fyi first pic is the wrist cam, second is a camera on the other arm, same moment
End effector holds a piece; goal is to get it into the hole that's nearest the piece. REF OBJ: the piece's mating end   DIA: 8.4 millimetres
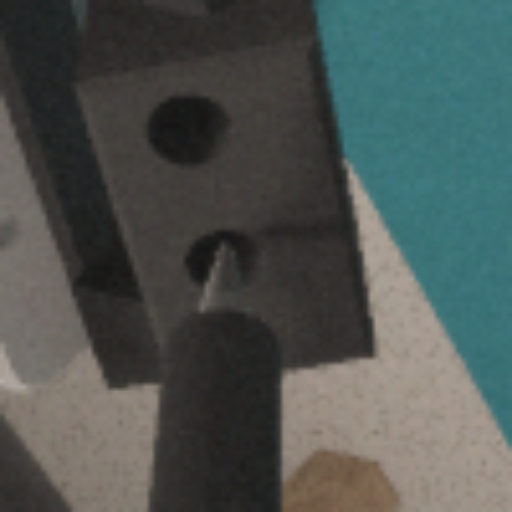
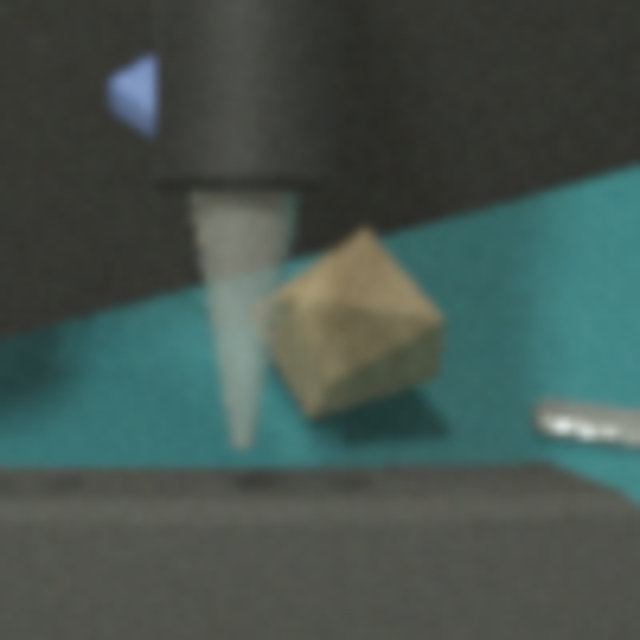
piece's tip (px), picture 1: [227, 247]
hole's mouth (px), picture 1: [224, 262]
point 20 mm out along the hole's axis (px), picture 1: [225, 357]
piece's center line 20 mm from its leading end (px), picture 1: [222, 346]
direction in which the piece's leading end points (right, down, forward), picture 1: [0.05, -0.56, 0.82]
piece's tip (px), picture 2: [242, 446]
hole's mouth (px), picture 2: [303, 484]
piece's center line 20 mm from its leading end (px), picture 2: [244, 195]
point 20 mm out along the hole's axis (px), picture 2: [302, 231]
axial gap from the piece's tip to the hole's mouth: 3.0 mm
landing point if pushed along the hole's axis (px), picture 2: [243, 483]
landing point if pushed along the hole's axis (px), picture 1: [227, 234]

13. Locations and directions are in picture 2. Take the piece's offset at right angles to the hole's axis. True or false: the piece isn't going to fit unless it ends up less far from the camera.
True

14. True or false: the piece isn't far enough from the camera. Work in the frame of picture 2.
False

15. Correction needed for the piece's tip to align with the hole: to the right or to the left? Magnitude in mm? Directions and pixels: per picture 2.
4.8 mm right

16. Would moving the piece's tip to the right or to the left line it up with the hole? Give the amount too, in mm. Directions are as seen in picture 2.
4.8 mm right

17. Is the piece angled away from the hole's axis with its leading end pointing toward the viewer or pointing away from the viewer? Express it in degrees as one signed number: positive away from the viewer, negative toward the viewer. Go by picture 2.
2

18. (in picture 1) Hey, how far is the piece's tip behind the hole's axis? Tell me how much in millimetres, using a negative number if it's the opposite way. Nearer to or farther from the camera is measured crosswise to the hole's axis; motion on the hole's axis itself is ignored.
-5.0

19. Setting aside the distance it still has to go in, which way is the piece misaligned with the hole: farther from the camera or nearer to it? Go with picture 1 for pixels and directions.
Nearer
